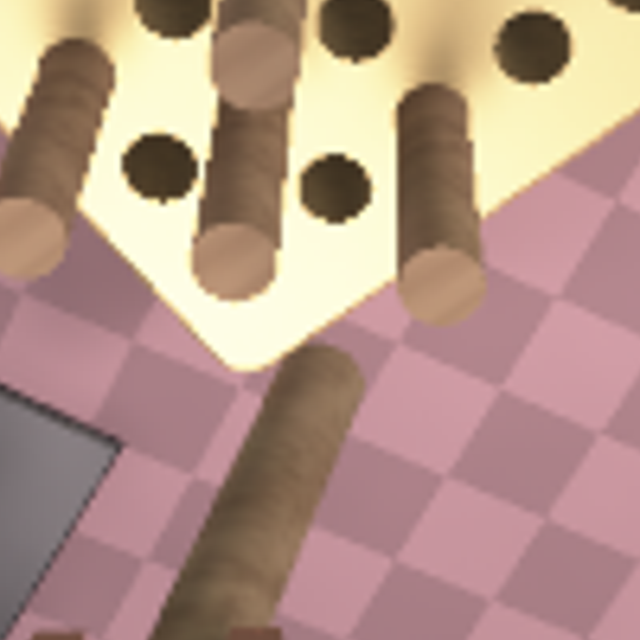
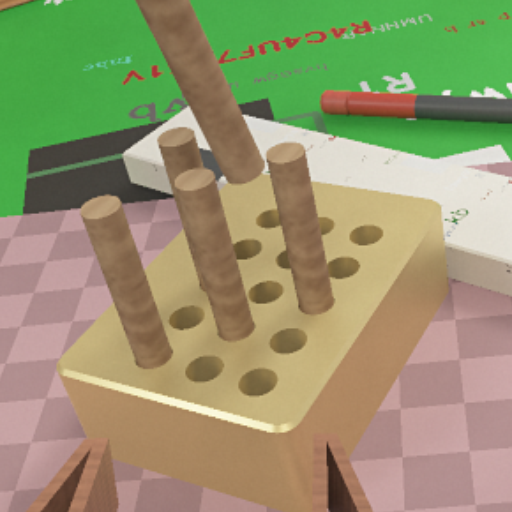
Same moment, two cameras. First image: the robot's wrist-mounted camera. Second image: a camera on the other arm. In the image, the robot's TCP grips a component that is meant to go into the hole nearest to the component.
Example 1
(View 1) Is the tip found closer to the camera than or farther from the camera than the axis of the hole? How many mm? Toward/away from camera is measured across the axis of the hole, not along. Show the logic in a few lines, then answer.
View 1: tip at (321, 381), hole at (334, 188)
View 2: tip at (245, 170), hole at (288, 340)
Let g be the gap along the axis, d the offset away from view 1's camera, and s the offset to the right in view 1
s ≈ -0.4 mm
In view 1 it looks 15.6 mm out along the axis: 0.41 g + 0.91 d = 15.6
In view 2 it looks 29.6 mm out along the axis: 0.76 g - 0.64 d + 0.13 s = 29.6
Solving: g = 38.7 mm, d = -0.3 mm
Answer: Closer, 0.3 mm

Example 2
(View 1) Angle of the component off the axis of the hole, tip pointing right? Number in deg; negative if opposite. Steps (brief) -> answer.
Tip at (321, 381)
30 mm back along its center line: (227, 592)
If it were straight, that would be at (310, 598)
The difference has a component of 83.0 px left
At about 14.66 px/mm, that's 83.0 / 14.66 = 5.7 mm
Its rear end leans asin(5.7 / 30) = 11° that way, so its tip points right
Answer: +11
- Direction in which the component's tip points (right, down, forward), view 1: [0.15, -0.48, 0.87]
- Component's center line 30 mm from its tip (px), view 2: (169, 14)
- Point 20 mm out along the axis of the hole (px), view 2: (268, 258)
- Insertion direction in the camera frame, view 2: [0.13, 0.76, 0.64]
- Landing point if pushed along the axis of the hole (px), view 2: (285, 340)
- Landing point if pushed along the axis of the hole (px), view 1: (331, 184)

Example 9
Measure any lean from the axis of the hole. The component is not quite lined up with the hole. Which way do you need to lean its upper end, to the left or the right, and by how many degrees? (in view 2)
To the right, 11°

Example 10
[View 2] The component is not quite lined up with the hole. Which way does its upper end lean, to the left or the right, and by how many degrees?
To the left, 11°
